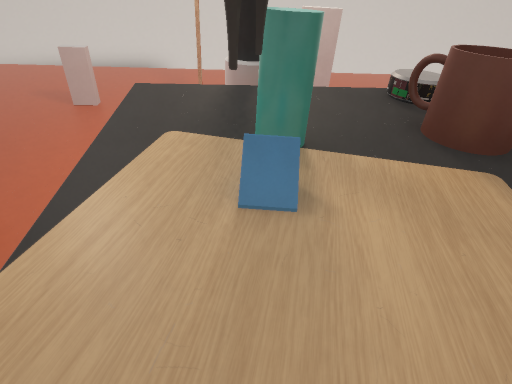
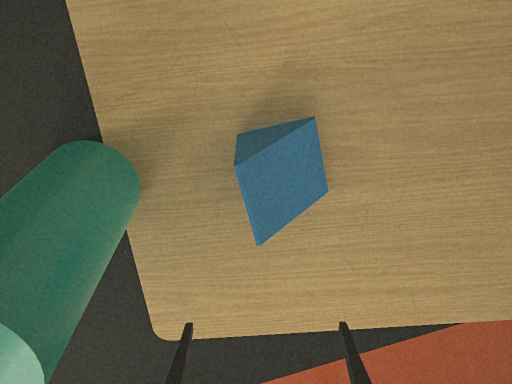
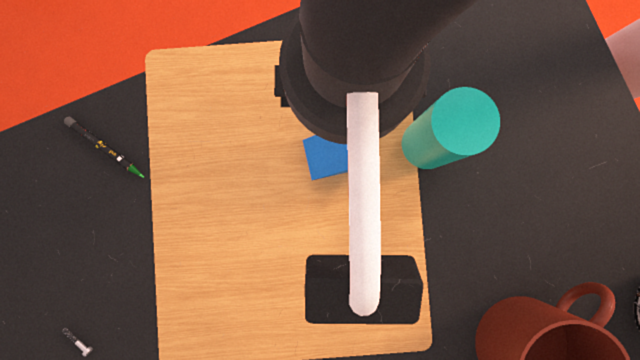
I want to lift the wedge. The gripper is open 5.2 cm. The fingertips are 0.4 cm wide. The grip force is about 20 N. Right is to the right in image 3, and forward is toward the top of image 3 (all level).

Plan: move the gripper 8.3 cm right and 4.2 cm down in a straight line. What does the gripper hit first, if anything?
The cylinder
